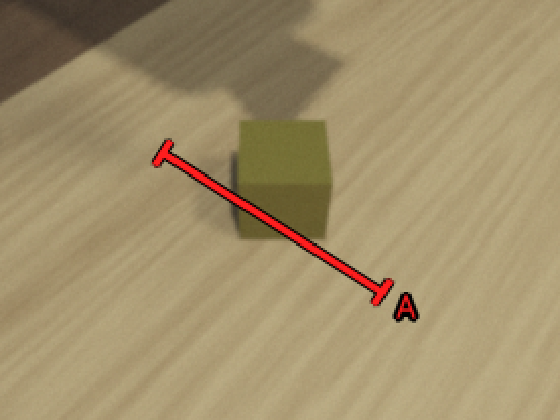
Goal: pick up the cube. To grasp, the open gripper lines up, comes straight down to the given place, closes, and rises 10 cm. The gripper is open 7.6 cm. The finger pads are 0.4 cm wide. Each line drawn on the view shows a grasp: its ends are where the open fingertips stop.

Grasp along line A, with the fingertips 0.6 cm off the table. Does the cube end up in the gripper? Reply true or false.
false
